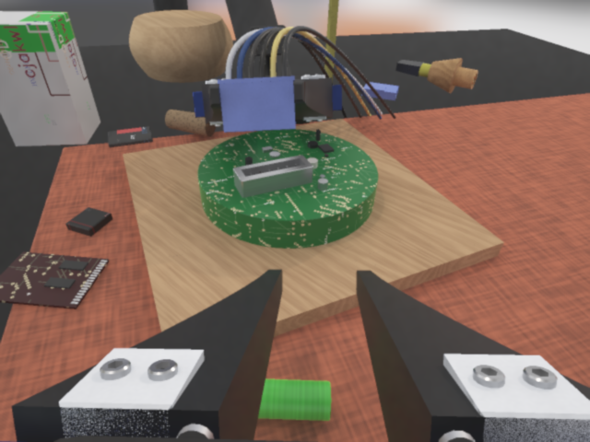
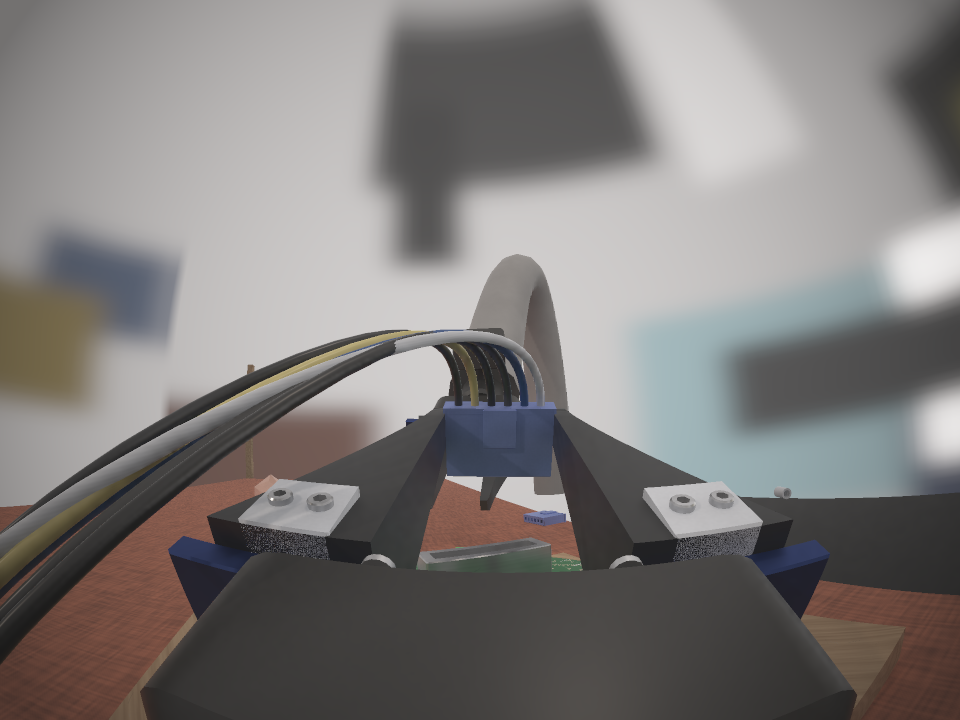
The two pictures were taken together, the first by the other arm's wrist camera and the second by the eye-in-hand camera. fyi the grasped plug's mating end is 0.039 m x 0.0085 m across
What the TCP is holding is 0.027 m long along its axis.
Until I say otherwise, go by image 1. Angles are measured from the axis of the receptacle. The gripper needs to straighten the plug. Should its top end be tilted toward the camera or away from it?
toward

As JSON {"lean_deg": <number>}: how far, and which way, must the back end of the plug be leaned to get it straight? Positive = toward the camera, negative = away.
{"lean_deg": 23}

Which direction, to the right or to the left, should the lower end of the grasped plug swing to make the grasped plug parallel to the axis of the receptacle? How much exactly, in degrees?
3 degrees left

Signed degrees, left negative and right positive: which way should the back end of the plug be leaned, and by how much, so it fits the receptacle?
+3°

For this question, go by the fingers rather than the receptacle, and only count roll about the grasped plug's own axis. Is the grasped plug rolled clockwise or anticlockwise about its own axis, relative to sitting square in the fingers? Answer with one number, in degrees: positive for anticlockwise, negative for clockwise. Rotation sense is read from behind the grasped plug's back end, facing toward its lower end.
0

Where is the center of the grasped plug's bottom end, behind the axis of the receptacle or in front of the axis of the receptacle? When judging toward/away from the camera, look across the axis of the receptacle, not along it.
In front

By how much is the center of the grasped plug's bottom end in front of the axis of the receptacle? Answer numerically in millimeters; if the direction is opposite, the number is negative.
8.5

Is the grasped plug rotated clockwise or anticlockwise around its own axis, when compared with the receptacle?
Clockwise

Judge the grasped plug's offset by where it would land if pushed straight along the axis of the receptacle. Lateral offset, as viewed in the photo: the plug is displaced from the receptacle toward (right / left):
Left
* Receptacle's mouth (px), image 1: [273, 167]
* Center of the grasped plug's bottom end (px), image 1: [260, 130]
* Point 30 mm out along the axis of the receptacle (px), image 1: [273, 120]
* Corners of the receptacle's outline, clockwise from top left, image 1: [240, 169], [299, 158], [305, 164], [245, 176]
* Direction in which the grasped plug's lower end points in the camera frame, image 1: [0.05, 0.96, 0.27]
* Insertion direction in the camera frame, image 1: [-0.03, 0.79, 0.62]
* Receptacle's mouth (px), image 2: [484, 549]
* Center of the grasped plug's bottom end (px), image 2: [498, 472]
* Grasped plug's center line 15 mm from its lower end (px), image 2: [499, 436]
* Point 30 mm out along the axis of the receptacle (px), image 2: [479, 469]
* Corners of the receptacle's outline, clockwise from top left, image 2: [428, 553], [527, 540], [537, 544], [435, 558]
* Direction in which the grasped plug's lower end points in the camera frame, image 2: [0.00, 0.98, 0.18]
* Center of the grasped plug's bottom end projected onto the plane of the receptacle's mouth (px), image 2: [502, 543]
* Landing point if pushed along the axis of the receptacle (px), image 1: [261, 174]
